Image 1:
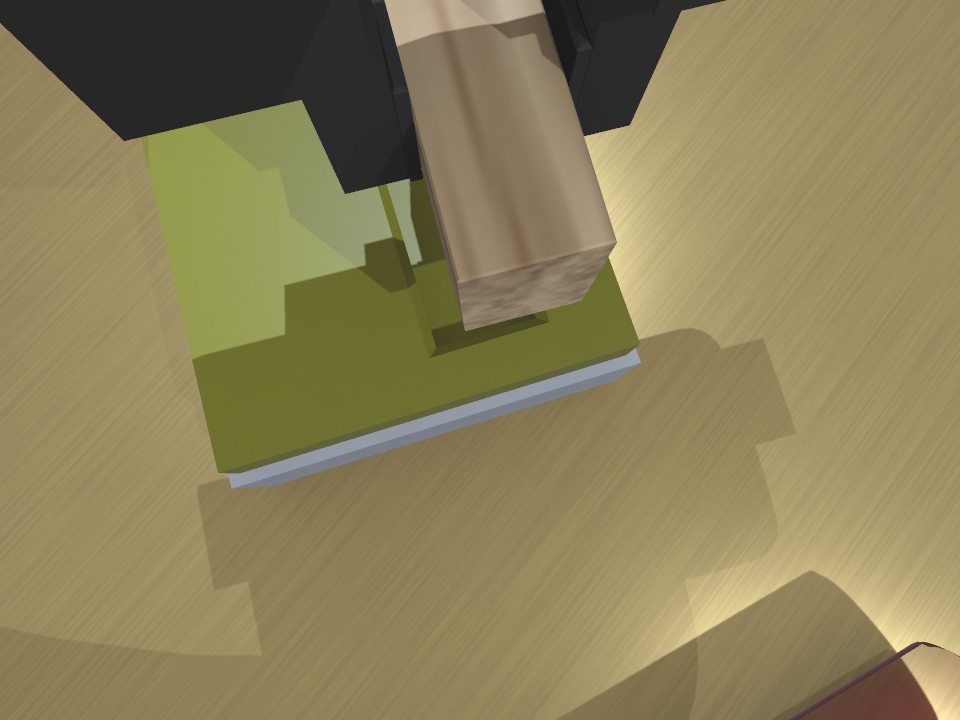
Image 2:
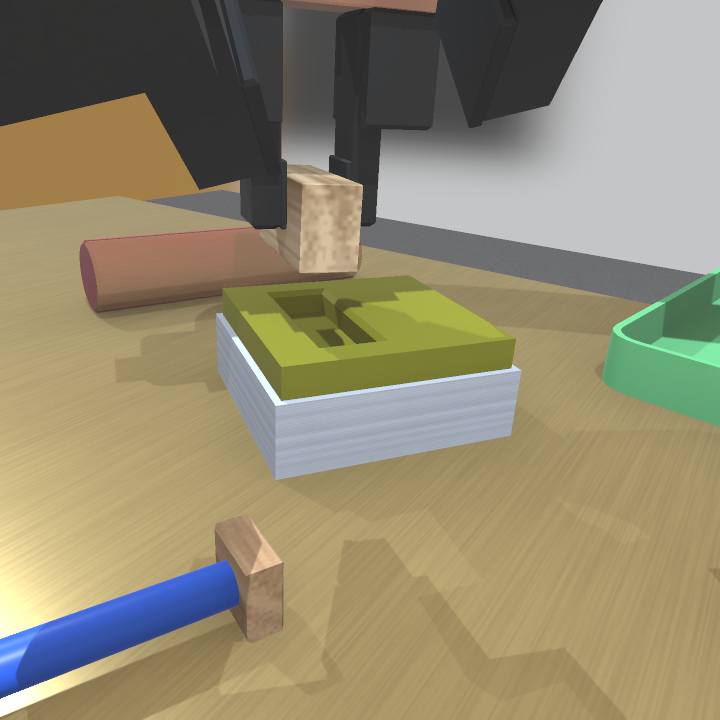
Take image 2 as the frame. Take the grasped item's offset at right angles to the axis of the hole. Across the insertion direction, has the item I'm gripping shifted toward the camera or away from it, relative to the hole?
It has shifted away from the camera.
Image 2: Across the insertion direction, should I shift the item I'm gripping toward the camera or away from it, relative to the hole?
I should shift it toward the camera.
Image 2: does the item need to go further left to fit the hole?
no
